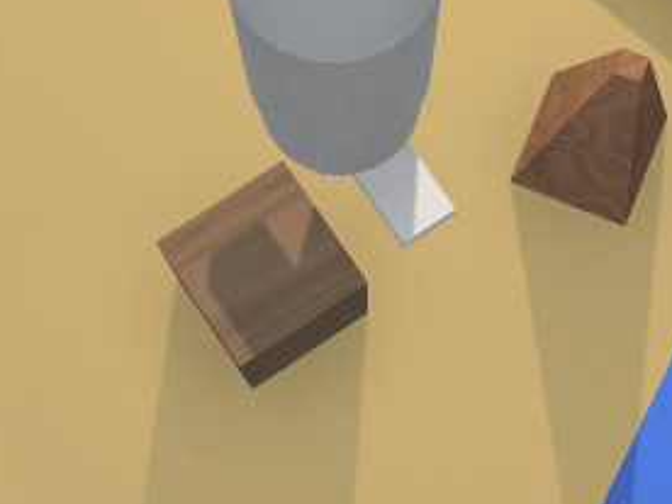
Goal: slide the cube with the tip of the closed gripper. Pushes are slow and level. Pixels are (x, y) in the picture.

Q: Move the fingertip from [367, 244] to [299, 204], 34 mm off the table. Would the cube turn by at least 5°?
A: Yes
